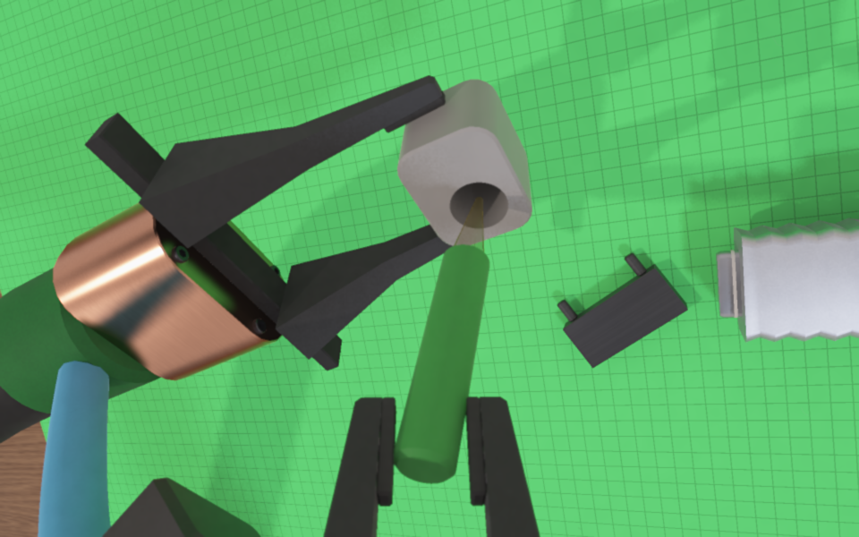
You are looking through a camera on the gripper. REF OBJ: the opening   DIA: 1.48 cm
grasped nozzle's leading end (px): [479, 199]
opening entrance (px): [478, 206]
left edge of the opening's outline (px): [449, 206]
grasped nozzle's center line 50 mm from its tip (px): [445, 360]
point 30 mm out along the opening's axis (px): [478, 293]
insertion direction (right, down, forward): [0.06, -0.70, 0.71]
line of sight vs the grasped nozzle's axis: 37°
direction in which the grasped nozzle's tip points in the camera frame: [0.19, -0.68, 0.70]

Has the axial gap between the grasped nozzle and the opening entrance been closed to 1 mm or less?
yes
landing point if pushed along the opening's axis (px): [479, 198]

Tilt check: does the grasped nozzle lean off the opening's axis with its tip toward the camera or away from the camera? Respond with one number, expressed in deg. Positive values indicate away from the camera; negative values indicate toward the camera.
1

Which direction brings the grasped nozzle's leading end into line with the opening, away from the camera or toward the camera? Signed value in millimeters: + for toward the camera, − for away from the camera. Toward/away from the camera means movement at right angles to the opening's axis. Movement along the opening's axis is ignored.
-2

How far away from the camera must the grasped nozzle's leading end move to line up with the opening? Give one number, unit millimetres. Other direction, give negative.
2
